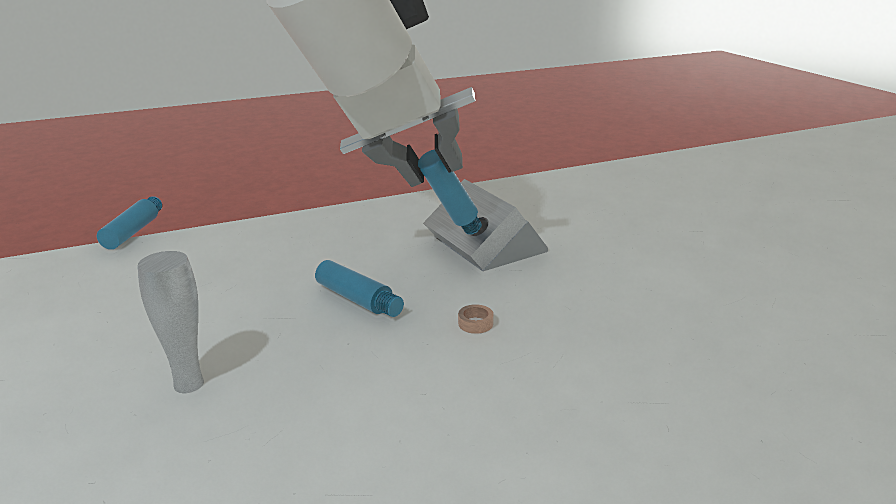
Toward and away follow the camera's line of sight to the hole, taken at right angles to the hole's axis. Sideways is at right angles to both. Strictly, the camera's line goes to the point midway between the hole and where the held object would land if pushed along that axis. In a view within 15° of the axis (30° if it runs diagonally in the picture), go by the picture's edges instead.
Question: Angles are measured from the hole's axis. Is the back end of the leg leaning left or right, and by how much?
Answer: Right, 6°
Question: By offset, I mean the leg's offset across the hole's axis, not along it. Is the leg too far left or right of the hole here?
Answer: left
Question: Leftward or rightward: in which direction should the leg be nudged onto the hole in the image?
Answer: Rightward
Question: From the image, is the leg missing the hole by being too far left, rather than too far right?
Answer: Yes
